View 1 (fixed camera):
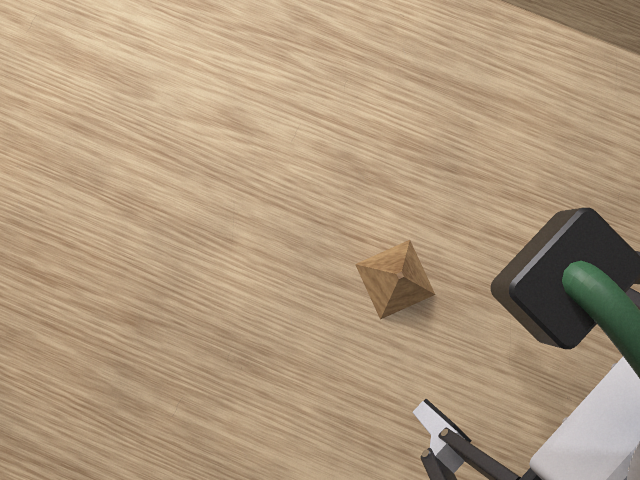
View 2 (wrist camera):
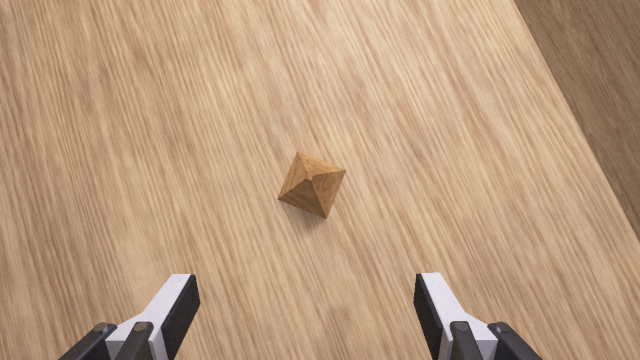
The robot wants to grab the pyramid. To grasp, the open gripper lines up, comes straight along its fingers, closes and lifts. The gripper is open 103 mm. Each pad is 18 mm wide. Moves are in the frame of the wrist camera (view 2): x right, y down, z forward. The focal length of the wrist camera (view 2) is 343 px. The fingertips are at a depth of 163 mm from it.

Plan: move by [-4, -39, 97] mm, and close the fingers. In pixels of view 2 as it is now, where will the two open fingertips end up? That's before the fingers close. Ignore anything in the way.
[238, 197] and [374, 196]

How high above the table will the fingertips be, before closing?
21 mm

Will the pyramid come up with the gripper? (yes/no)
no

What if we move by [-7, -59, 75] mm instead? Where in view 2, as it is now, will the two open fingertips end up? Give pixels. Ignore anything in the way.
[226, 170] and [374, 169]

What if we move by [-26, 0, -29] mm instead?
[107, 312] and [368, 311]

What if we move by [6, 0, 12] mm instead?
[217, 281] and [418, 280]

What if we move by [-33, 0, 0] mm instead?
[129, 288] and [344, 288]

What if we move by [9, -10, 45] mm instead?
[239, 249] and [408, 248]

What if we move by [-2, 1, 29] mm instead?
[212, 274] and [396, 274]
